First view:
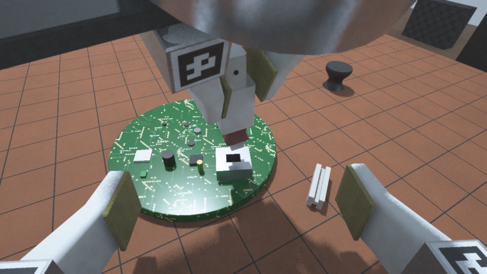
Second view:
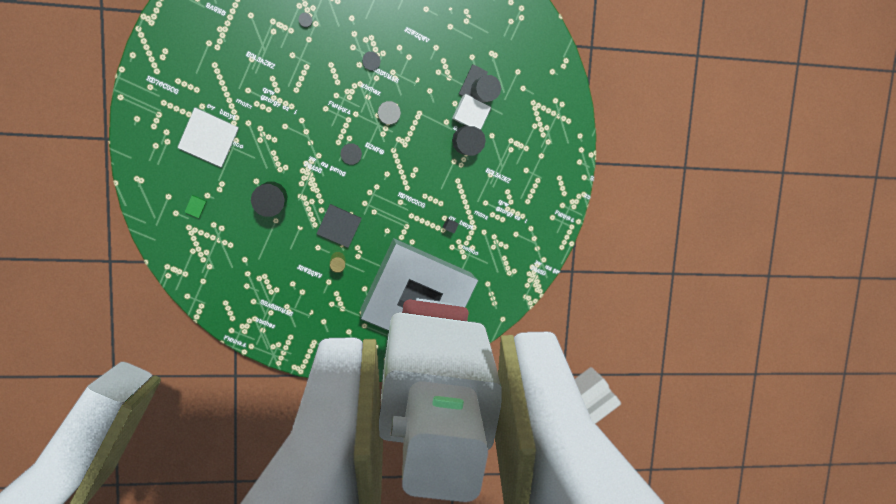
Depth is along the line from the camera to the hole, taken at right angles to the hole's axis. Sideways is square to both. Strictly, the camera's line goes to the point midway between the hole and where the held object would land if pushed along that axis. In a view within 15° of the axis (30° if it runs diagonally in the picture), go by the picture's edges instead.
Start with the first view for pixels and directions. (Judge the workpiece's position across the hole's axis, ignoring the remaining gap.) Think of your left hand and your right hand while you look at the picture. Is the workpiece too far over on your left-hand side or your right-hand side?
It's too far over on the right-hand side.
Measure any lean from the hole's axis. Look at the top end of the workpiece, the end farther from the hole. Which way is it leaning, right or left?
Left
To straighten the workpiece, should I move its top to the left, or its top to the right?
Top to the right
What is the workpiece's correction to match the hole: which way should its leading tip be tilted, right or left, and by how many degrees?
Left, 3 degrees
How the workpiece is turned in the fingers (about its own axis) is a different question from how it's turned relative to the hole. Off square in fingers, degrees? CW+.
+10°
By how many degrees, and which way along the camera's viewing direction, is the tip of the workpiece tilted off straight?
7° away from the camera
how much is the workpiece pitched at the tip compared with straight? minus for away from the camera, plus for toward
-7°
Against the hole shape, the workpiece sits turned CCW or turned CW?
CCW
